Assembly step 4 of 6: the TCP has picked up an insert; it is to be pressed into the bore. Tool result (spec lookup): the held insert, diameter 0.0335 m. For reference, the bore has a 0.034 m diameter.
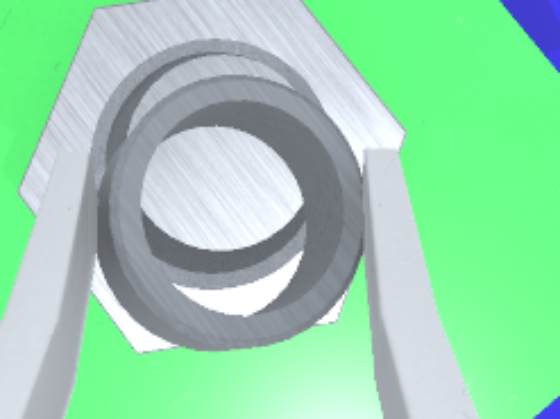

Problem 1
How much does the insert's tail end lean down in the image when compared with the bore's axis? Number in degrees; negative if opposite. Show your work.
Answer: Leading end at (216, 220)
10 mm back along its center line: (234, 209)
If it were straight, that would be at (211, 231)
The difference has a component of 20.8 px up in the image
At about 8.01 px/mm, that's 20.8 / 8.01 = 2.6 mm
Its tail end leans asin(2.6 / 10) = 15° that way, so its leading end points down in the image
Answer: -15
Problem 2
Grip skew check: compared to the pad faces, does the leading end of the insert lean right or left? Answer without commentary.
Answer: left
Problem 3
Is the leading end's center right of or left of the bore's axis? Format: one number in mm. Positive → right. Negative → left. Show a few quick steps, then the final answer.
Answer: Leading end at (216, 220), bore at (212, 162)
Gap along the axis ≈ 15.8 mm
Pushed straight in, it lands at (222, 206)
Its miss has a component of 10.0 px right
Scale that way ≈ 6.51 px/mm
Offset = 10.0 / 6.51 = 1.5 mm
Answer: +1.5
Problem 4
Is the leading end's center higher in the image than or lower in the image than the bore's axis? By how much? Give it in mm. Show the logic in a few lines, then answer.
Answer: Leading end at (216, 220), bore at (212, 162)
Gap along the axis ≈ 15.8 mm
Pushed straight in, it lands at (222, 206)
Its miss has a component of 43.8 px down in the image
Scale that way ≈ 6.67 px/mm
Offset = 43.8 / 6.67 = 6.6 mm
Answer: 6.6 mm lower
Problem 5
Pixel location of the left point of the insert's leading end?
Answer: (94, 215)
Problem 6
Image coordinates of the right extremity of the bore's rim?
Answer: (322, 162)
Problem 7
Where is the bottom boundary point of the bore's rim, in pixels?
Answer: (211, 276)
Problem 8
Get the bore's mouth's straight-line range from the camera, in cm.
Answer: 16.0 cm
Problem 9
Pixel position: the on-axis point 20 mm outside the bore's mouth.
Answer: (203, 174)
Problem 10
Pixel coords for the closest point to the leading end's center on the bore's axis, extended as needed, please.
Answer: (205, 171)
